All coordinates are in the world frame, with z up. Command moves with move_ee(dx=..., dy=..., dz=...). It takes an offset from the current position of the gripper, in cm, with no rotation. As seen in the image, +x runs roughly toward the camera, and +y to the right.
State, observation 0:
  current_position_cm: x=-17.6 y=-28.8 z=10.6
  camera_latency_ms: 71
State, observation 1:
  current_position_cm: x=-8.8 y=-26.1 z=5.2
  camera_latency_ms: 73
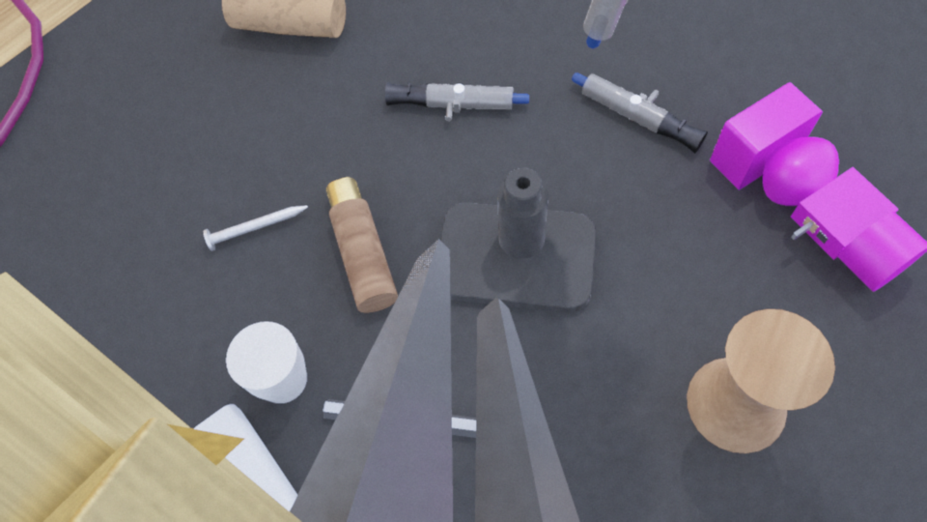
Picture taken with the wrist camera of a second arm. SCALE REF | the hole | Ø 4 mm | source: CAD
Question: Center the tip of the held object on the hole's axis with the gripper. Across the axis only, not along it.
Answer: move_ee(dx=2.5, dy=-1.5, dz=0.0)
